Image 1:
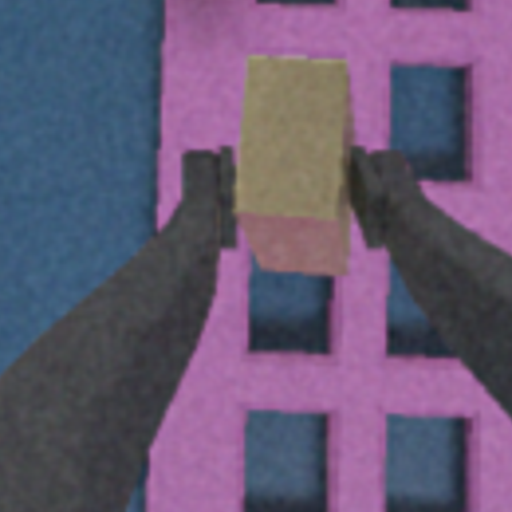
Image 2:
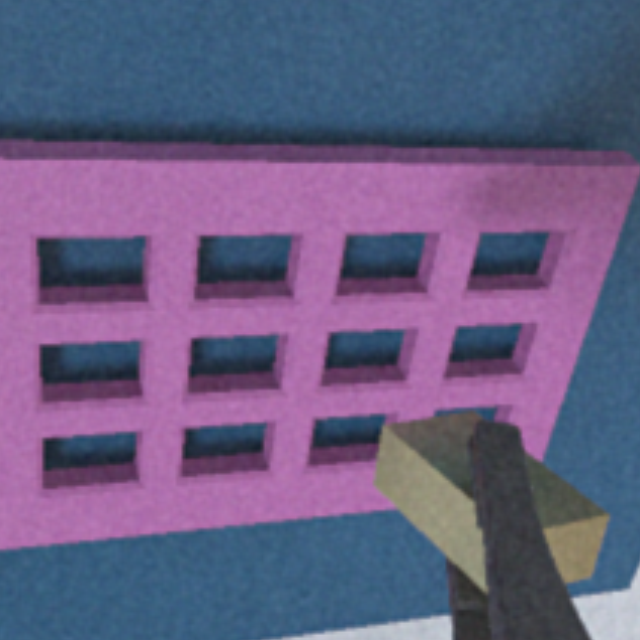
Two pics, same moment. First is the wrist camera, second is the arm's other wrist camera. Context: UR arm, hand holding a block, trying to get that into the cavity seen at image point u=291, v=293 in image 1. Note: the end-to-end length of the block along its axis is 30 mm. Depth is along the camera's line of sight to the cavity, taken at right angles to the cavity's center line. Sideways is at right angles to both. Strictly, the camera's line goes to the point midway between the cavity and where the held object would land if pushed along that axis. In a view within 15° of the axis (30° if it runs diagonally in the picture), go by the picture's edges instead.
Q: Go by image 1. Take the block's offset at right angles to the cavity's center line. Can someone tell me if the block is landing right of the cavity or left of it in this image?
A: It's landing left of it.
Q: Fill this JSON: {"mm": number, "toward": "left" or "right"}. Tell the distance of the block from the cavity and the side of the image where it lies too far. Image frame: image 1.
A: {"mm": 2, "toward": "left"}
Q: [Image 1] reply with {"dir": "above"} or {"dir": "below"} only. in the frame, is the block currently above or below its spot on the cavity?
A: {"dir": "above"}
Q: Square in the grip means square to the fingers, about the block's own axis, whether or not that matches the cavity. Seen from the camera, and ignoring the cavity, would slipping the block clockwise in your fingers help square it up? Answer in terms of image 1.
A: No
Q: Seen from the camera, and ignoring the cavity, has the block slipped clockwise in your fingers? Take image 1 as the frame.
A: Yes
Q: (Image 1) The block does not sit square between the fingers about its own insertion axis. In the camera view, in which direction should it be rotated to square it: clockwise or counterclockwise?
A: Counterclockwise
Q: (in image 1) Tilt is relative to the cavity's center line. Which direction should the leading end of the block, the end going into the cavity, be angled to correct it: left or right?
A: left
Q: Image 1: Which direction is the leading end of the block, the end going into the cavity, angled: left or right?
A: right
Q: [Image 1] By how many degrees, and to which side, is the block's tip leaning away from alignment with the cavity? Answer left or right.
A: 8.5 degrees, right
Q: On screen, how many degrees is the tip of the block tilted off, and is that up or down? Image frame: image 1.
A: 11.7°, down
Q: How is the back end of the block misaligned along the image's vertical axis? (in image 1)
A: Tilted up
